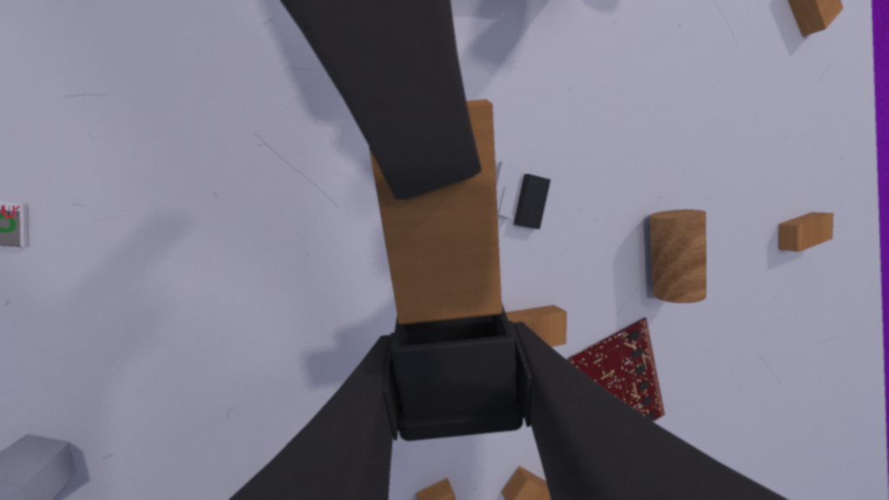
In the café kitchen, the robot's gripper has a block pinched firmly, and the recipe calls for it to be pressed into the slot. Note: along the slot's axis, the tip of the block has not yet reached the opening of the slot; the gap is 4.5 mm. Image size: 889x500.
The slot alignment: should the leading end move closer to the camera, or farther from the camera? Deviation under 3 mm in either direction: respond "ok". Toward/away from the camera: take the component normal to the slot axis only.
ok
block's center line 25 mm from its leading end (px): [437, 195]
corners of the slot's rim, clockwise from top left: [403, 309], [495, 300], [507, 335], [398, 346]
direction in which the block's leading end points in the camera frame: [0.10, 0.93, 0.37]
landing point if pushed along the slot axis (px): [450, 322]
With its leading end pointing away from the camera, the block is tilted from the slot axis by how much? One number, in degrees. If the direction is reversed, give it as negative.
0.2
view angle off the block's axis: 59.8 degrees
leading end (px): [449, 305]
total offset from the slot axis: 0.4 mm
